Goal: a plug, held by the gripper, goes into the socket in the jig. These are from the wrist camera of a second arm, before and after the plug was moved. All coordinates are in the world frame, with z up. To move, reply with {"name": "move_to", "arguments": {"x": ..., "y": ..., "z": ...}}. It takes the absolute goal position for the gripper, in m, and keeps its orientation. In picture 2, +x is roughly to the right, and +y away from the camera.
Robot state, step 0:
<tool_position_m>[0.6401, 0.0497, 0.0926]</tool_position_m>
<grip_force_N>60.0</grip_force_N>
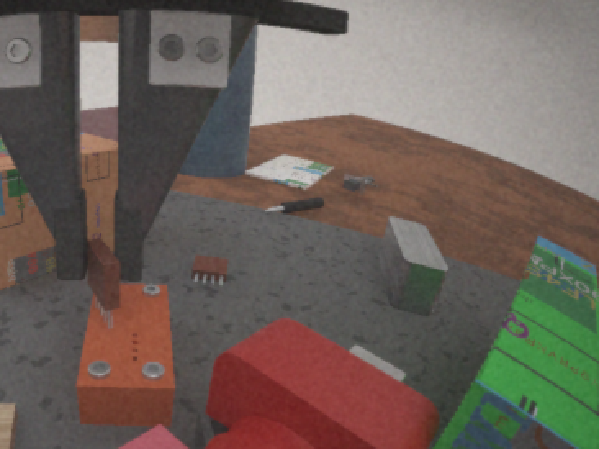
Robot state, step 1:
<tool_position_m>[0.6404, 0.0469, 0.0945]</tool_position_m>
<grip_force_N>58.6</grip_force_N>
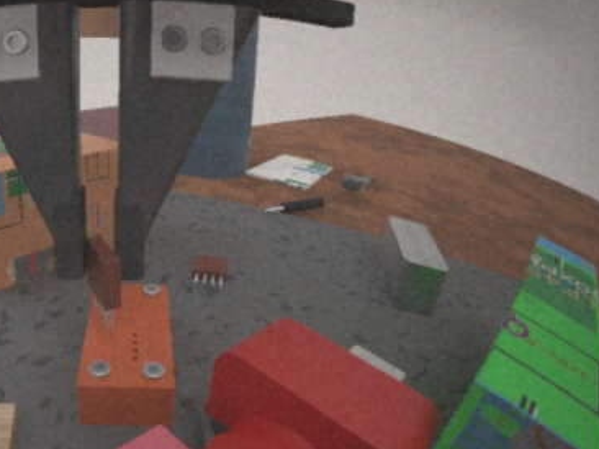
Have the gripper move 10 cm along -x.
{"name": "move_to", "arguments": {"x": 0.5404, "y": 0.0469, "z": 0.0945}}
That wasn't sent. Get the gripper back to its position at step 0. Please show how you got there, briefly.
Now at [0.6404, 0.0469, 0.0945]
Move by [-0.0003, 0.0028, -0.0019]
x: 0.6404 - 0.0003 = 0.6401
y: 0.0469 + 0.0028 = 0.0497
z: 0.0945 - 0.0019 = 0.0926
=> {"name": "move_to", "arguments": {"x": 0.6401, "y": 0.0497, "z": 0.0926}}
